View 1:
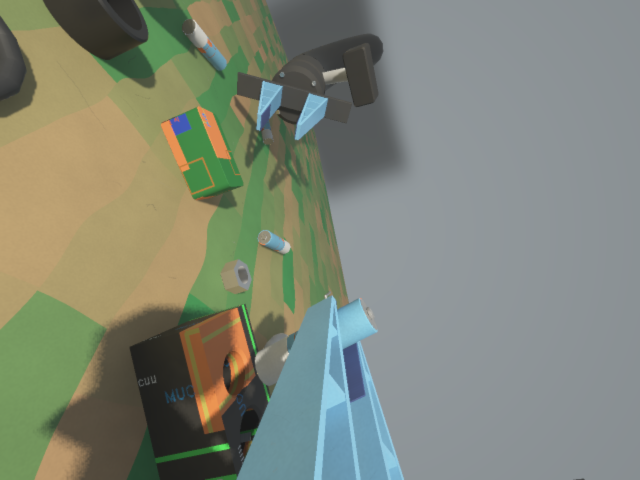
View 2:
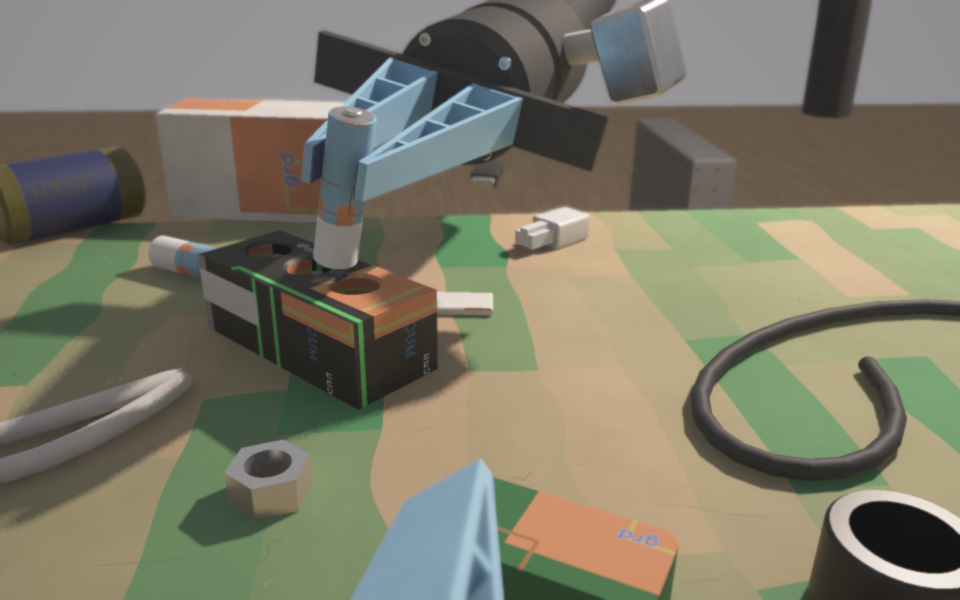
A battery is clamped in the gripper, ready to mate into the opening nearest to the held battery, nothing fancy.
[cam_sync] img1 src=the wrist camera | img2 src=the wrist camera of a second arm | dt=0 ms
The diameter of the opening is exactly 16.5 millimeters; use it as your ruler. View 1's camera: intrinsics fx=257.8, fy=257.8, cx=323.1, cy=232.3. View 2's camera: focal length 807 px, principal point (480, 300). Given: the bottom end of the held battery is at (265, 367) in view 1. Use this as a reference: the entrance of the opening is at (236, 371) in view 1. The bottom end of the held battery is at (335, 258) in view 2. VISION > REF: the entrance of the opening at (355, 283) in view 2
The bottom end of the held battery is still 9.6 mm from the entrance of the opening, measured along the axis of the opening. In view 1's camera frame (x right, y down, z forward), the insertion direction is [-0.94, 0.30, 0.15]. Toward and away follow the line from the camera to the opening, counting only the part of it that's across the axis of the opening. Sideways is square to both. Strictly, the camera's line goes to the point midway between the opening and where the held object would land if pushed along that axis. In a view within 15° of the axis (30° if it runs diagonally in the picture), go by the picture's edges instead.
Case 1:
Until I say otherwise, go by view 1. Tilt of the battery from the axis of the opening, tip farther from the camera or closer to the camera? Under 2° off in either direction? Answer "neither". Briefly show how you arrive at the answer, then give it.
If it were straight, the battery would be seen about 63° from end-on
It's seen about 58° from end-on
Its tail end leans 63 - 58 = 5° closer to the camera, so its tip points farther from the camera
So: Farther

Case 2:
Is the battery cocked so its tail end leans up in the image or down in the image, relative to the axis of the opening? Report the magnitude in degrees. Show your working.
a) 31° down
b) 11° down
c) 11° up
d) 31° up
Tip at (265, 367)
50 mm back along its center line: (368, 314)
If it were straight, that would be at (380, 339)
The difference has a component of 26.7 px up in the image
At about 2.74 px/mm, that's 26.7 / 2.74 = 9.7 mm
Its tail end leans asin(9.7 / 50) = 11° that way, so its tip points down in the image
So: c

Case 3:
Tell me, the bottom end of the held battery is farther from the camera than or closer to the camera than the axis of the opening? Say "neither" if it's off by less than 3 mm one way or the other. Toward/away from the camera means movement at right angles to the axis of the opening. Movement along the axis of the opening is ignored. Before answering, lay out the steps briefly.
View 1: tip at (265, 367), opening at (236, 371)
View 2: tip at (335, 258), opening at (355, 283)
Let g be the gap along the axis, d the offset away from view 1's camera, and s the offset downward in view 1
s ≈ 1.2 mm
In view 1 it looks 11.3 mm out along the axis: 0.85 g + 0.53 d = 11.3
In view 2 it looks -6.0 mm across the axis (right is positive): -0.94 d - 0.34 s = -6.0
Solving: g = 9.6 mm, d = 5.9 mm
So: Farther

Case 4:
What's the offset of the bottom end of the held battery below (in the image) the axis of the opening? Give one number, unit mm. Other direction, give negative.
1.2
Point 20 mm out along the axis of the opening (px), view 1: (281, 360)
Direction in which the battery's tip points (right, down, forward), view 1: [-0.85, 0.50, 0.16]
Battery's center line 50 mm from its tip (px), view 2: (352, 114)
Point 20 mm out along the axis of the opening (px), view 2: (352, 227)
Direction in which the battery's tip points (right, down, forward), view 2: [-0.20, 0.84, 0.51]
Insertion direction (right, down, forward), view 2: [-0.01, 0.91, 0.41]
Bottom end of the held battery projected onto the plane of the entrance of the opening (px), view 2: (337, 285)
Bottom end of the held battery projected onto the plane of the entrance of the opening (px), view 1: (245, 372)
